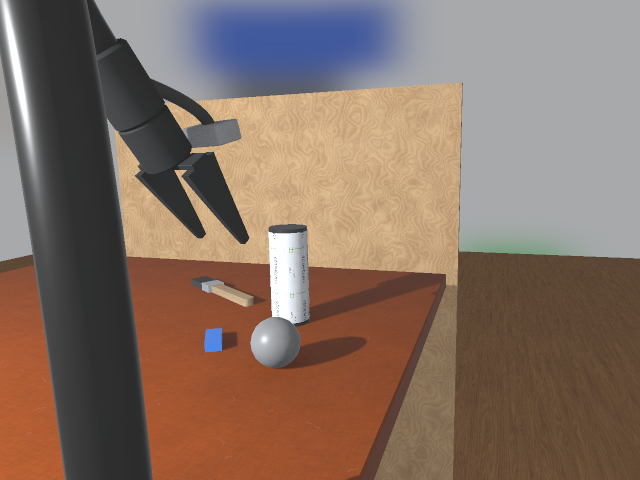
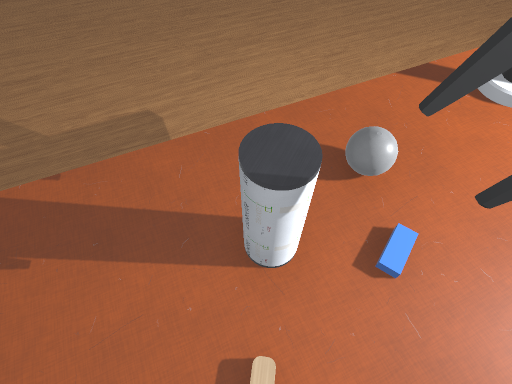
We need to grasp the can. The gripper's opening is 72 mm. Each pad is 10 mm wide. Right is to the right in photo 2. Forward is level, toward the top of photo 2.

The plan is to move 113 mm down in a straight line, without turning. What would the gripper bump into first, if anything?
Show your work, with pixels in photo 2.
Path of the gripper's tip: (448, 152) to (384, 232)
Height above the table: 132 mm to 19 mm
Nothing is in the way.
Answer: Nothing
